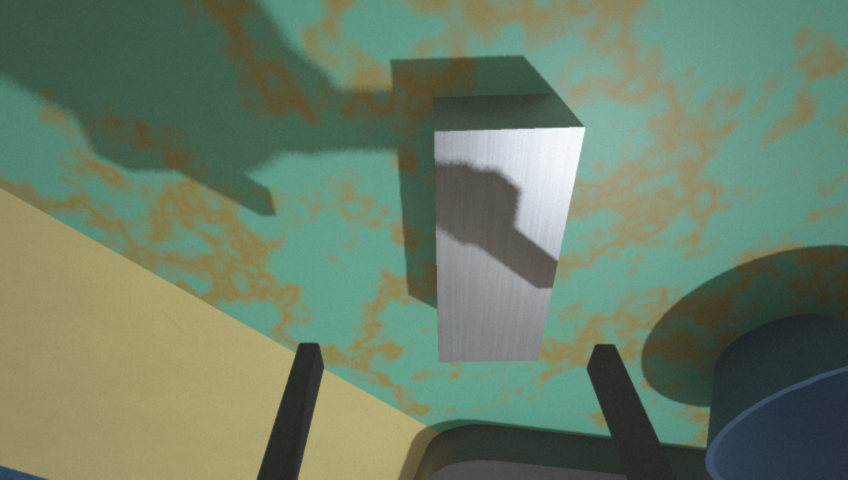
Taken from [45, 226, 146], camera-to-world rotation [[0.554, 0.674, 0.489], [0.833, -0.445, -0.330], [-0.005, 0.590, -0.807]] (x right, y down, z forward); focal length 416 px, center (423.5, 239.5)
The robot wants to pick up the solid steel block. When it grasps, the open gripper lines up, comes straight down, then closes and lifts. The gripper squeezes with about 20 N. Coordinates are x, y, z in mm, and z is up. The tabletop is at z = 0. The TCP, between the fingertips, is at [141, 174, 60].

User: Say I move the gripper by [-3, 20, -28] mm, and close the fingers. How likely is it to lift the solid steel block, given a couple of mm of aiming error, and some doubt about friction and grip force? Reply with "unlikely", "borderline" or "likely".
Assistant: borderline

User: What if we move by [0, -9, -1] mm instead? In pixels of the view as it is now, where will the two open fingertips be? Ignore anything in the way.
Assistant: [301, 363] and [562, 364]

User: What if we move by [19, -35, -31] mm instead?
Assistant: [305, 348] and [504, 349]
